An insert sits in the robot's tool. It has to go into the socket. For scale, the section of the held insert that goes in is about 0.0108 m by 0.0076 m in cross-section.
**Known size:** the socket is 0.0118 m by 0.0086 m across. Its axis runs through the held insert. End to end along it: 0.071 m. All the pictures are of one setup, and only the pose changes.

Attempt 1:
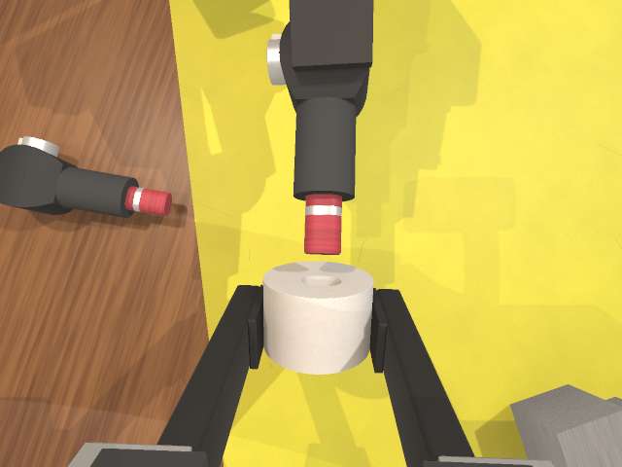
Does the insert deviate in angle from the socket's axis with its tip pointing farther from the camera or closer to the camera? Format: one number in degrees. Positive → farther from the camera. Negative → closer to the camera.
-19

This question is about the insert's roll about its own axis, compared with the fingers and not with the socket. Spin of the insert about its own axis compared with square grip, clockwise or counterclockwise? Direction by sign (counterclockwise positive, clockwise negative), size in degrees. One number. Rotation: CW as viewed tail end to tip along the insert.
0

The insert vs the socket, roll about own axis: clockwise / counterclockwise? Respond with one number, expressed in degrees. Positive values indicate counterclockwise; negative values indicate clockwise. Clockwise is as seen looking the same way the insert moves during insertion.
-5

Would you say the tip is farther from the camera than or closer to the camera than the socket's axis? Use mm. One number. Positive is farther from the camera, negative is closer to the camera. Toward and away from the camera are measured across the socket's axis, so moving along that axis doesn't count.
-0.2
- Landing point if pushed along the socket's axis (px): (321, 280)
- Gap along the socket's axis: 8.3 mm

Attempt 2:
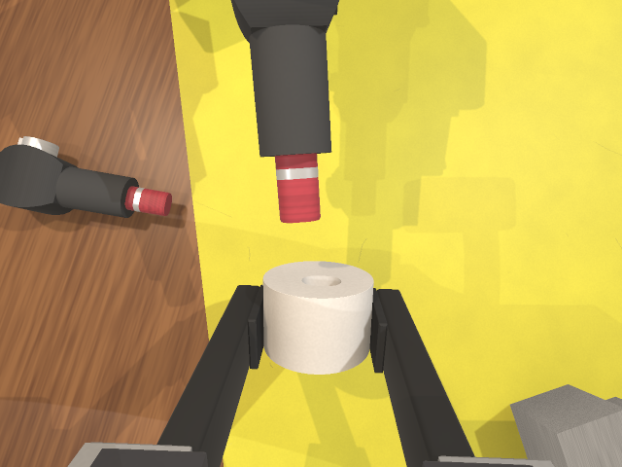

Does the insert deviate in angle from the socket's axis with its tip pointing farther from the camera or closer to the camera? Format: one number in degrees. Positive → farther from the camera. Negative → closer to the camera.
0

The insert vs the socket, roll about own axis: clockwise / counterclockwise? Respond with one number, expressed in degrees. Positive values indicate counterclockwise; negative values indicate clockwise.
+8

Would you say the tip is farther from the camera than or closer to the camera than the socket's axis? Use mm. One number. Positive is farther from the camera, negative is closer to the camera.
-7.1
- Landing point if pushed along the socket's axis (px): (299, 289)
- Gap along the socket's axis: 19.4 mm

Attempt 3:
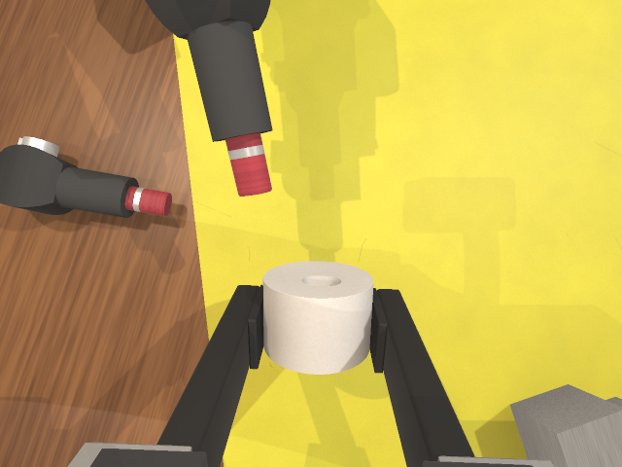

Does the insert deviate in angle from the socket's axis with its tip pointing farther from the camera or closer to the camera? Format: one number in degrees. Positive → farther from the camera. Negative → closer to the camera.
+3

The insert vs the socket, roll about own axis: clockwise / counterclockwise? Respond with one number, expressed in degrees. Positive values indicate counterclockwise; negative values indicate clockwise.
-20

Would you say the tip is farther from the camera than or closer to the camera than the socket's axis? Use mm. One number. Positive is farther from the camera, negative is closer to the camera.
+9.1
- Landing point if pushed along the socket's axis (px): (256, 271)
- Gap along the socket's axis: 24.8 mm

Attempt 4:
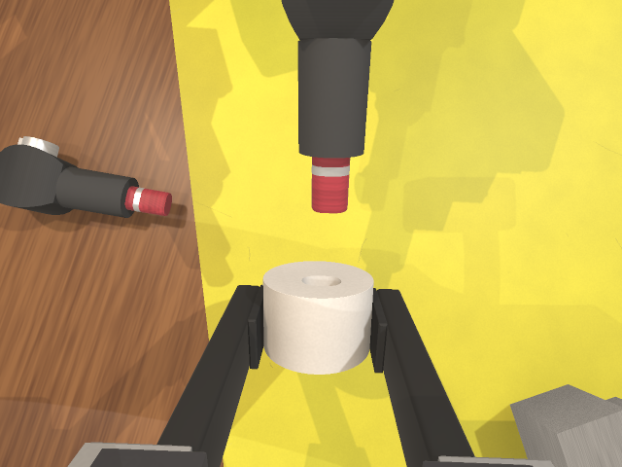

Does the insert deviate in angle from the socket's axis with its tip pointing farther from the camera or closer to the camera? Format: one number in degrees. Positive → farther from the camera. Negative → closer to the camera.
+12

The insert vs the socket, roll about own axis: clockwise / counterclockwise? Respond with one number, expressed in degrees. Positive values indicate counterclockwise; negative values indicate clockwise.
0

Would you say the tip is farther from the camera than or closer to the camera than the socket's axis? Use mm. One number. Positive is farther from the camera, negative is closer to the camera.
+5.7
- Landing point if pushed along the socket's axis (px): (327, 274)
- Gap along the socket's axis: 20.7 mm

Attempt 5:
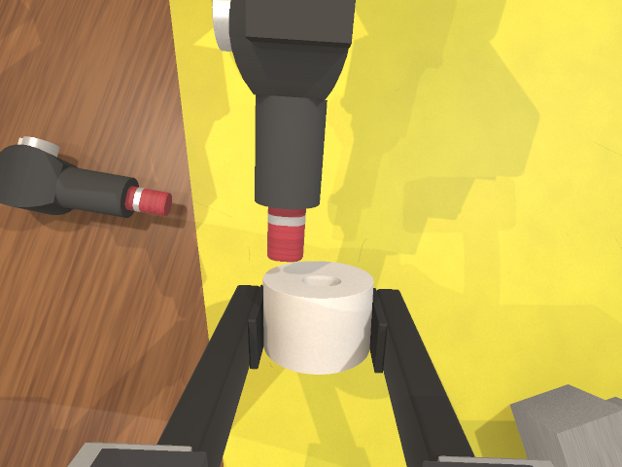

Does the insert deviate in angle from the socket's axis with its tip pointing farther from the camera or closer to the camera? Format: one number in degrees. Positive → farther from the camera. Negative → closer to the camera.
+7

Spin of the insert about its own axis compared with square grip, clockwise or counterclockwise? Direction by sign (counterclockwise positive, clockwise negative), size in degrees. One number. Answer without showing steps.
0

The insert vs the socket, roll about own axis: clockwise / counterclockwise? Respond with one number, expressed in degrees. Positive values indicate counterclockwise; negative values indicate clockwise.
0

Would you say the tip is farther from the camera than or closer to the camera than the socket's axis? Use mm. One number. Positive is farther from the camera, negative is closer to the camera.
+1.9
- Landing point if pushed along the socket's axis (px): (285, 278)
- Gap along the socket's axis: 6.7 mm

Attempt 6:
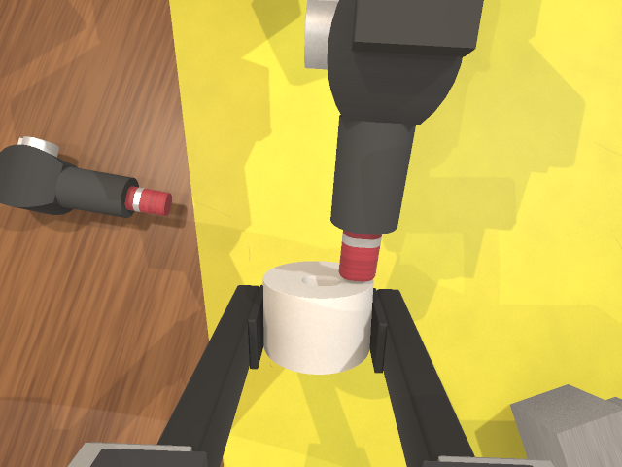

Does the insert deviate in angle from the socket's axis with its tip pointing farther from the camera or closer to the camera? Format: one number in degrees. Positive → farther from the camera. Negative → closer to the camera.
+13

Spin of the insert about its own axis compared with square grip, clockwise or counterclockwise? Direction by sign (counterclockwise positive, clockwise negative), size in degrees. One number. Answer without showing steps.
0

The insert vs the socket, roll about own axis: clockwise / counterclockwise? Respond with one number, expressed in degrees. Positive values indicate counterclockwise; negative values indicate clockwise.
0
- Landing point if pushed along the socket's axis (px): (356, 281)
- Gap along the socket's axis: 2.3 mm

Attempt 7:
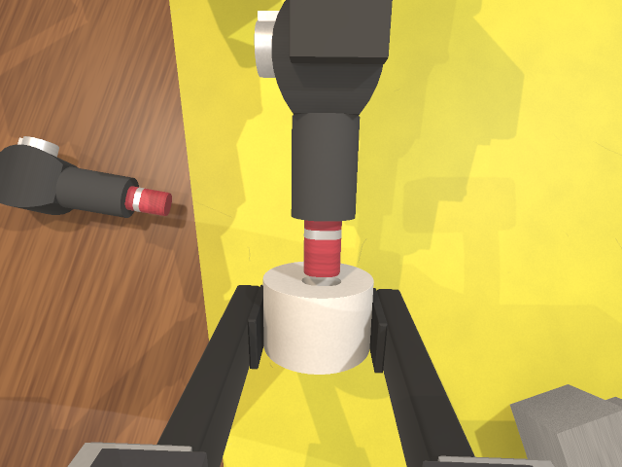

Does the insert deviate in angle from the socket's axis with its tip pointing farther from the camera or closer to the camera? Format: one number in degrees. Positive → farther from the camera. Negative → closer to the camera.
0

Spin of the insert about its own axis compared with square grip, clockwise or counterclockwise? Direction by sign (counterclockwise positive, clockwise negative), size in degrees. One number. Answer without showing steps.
0

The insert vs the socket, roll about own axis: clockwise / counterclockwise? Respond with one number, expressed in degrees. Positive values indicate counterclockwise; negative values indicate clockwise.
0

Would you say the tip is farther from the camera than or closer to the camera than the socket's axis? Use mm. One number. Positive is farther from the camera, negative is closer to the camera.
0.0
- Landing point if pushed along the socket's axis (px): (321, 280)
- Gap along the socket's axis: 2.4 mm

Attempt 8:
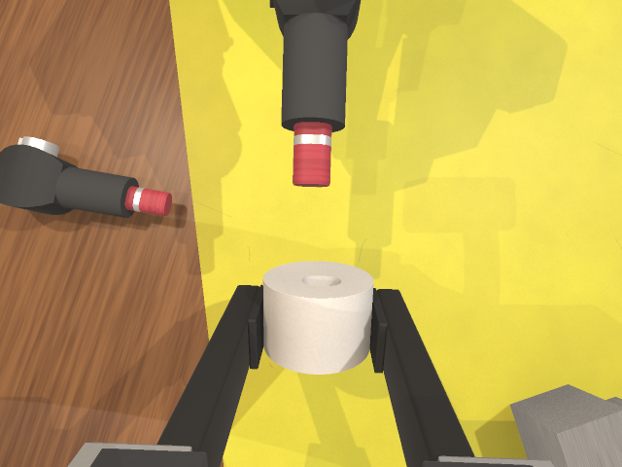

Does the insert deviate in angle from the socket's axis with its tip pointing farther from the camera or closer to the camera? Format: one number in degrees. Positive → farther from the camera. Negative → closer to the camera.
-11

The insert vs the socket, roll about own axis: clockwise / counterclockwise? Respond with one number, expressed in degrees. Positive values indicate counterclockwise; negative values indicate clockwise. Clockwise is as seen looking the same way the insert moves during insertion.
0

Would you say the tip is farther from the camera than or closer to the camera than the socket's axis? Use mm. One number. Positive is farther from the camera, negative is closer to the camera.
+2.4
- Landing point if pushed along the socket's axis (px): (309, 277)
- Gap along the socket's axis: 27.8 mm
